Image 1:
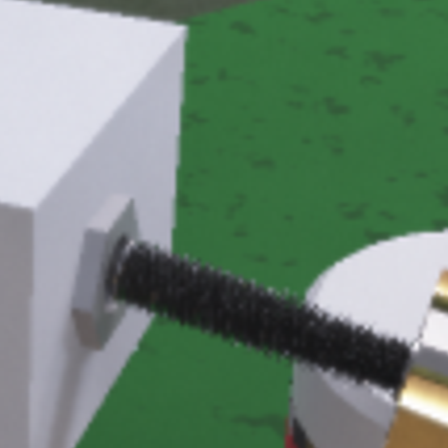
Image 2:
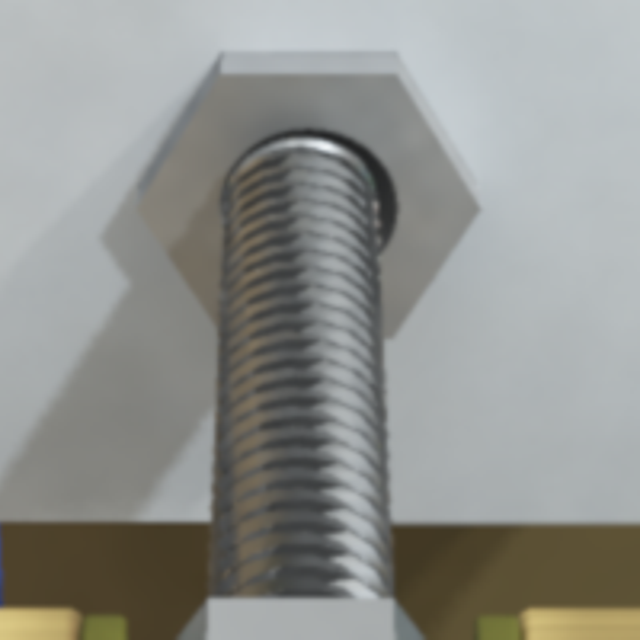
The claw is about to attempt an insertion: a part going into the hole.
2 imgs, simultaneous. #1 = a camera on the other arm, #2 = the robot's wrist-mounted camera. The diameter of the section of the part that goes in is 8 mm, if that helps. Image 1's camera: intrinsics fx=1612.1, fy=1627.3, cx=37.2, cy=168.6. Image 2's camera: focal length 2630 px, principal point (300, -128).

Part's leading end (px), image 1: (122, 268)
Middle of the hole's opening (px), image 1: (117, 274)
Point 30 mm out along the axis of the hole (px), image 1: (377, 329)
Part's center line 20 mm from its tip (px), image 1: (289, 328)
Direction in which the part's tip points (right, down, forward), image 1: [-0.92, -0.32, 0.23]
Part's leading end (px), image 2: (300, 195)
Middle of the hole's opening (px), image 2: (308, 208)
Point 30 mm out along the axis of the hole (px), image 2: (308, 561)
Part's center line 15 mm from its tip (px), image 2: (300, 394)
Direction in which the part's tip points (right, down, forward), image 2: [0.00, -0.51, 0.86]
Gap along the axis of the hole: 0.7 mm
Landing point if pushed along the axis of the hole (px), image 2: (300, 188)
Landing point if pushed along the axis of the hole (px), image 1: (116, 267)
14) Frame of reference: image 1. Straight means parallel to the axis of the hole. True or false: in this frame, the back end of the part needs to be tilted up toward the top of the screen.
True
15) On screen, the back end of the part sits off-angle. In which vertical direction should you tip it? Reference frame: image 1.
Up
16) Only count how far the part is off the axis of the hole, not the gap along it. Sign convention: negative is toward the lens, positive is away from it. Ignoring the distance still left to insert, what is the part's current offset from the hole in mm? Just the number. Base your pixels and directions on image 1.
-0.9
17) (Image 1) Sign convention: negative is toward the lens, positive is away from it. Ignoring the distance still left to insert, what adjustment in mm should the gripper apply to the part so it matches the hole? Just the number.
0.9
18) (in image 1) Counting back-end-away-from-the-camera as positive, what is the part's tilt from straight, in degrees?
5.0 degrees
